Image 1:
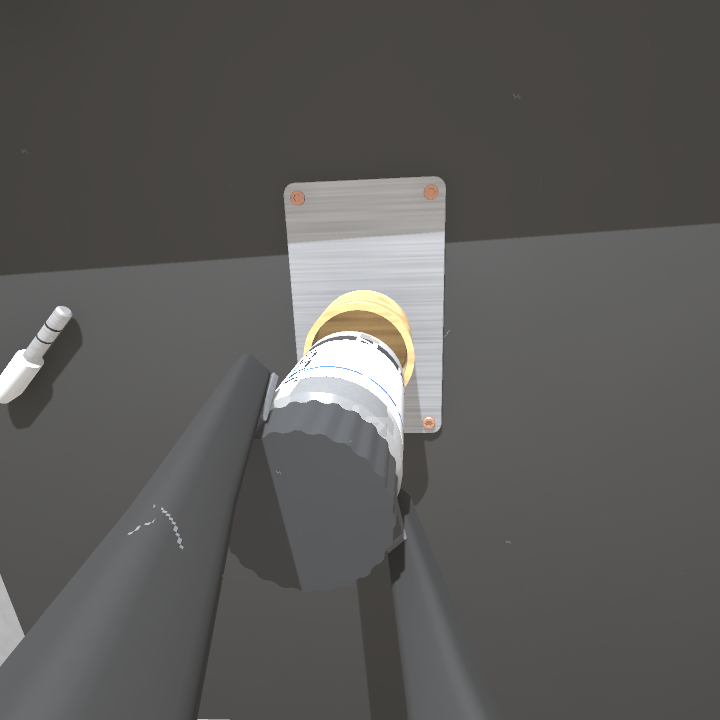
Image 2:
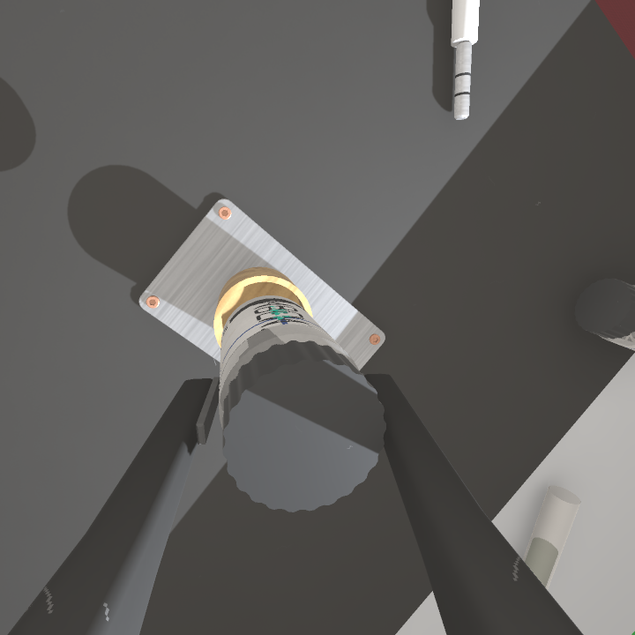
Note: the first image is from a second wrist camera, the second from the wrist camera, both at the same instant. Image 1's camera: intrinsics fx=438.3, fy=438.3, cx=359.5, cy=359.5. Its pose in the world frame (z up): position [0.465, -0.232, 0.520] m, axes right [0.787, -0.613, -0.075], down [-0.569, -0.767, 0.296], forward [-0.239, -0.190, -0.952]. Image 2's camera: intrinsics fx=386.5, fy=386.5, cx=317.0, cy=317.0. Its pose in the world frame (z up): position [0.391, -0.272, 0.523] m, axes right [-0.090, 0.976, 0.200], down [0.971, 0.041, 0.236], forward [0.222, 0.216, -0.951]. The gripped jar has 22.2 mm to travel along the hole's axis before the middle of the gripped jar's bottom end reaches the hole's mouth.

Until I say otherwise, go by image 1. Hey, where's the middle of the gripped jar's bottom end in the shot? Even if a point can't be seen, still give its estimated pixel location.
(351, 380)
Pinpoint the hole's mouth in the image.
(358, 358)
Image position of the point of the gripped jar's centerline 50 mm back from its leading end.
(319, 469)
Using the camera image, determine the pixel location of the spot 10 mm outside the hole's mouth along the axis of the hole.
(356, 367)
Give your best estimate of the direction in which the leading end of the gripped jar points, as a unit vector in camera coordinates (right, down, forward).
[0.11, -0.29, 0.95]
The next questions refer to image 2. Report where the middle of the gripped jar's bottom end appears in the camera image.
(269, 340)
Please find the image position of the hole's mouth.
(264, 324)
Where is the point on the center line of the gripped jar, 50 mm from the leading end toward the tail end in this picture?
(294, 404)
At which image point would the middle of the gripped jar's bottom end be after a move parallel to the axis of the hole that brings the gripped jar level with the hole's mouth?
(264, 323)
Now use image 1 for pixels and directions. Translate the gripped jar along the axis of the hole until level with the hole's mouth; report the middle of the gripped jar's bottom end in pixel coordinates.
(357, 358)
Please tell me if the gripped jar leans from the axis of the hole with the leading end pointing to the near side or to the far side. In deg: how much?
0°
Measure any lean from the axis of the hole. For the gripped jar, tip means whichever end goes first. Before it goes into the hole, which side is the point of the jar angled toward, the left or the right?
It's angled toward the right.
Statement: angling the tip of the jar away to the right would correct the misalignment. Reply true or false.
false
